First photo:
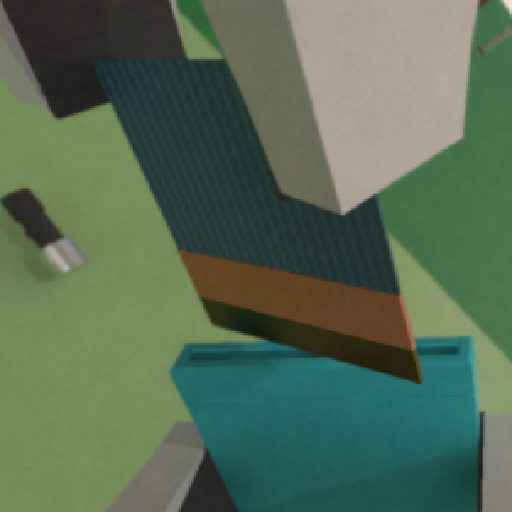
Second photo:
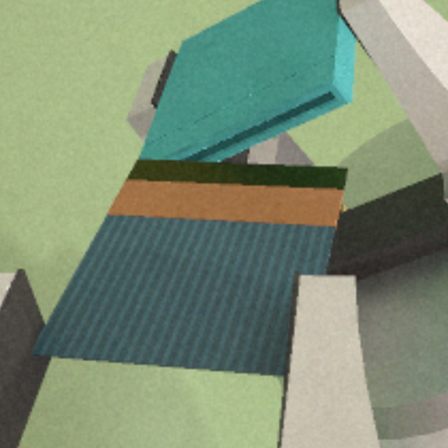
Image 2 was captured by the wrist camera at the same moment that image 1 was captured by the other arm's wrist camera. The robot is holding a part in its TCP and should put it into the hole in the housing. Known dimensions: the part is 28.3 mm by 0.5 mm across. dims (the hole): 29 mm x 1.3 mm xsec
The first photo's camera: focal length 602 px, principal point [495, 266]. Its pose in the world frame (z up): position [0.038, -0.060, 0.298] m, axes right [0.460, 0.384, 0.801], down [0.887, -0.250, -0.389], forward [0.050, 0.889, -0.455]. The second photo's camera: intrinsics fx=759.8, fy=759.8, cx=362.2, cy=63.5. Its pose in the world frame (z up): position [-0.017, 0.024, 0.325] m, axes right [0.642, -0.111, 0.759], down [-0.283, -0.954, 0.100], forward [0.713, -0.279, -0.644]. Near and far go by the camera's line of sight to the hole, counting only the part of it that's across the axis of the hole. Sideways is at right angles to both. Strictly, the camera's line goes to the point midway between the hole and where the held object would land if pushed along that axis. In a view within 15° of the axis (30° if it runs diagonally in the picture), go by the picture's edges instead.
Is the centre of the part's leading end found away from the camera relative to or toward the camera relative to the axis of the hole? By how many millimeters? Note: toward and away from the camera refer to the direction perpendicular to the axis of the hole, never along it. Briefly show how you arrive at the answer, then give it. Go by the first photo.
The first photo: leading end at [307, 350], hole at [323, 351]
The second photo: leading end at [240, 164], hole at [238, 139]
Let g be the gap along the axis, d the offset away from the first photo's camera, and s the offset to the right in the first photo
s ≈ -1.5 mm
In the first photo it looks 0.6 mm out along the axis: 0.74 g + 0.67 d + 0.01 s = 0.6
In the second photo it looks 1.0 mm across the axis (right is positive): -0.94 d + 0.35 s = 1.0
Solving: g = 2.3 mm, d = -1.6 mm
Answer: 1.6 mm toward
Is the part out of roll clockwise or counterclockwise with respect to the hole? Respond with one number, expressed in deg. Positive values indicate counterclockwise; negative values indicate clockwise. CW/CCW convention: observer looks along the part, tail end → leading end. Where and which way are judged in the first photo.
-27
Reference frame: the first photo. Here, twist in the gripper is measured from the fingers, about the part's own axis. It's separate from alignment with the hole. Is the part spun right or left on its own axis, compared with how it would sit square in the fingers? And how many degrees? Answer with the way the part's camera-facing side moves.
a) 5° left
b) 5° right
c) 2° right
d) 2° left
b
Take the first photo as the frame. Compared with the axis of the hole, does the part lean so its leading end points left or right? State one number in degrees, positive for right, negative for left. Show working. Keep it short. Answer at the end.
Leading end at [307, 350]
20 mm back along its center line: [241, 170]
If it were straight, that would be at [255, 177]
The difference has a component of 11.7 px left
At about 12.59 px/mm, that's 11.7 / 12.59 = 0.9 mm
Its tail end leans asin(0.9 / 20) = 3° that way, so its leading end points right
Answer: 3
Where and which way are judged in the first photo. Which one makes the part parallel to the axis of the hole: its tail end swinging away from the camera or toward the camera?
Toward
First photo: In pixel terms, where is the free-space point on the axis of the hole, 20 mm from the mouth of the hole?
[278, 189]
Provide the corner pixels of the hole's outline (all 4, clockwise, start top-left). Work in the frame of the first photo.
[193, 350], [458, 344], [457, 352], [188, 359]
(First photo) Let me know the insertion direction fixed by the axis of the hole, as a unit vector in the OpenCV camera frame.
[0.03, 0.80, 0.60]
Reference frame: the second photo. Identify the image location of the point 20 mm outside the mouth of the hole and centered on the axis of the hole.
[209, 263]
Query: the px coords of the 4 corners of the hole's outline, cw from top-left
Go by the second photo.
[149, 175], [329, 93], [334, 100], [155, 181]
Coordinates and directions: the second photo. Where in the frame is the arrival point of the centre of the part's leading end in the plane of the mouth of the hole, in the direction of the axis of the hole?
[243, 152]
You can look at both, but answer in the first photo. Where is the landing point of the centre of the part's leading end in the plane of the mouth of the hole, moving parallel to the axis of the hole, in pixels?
[312, 366]
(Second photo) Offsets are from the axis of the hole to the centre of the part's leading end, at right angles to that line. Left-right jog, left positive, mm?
1.0 mm
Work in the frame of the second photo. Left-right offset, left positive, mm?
-1.0 mm
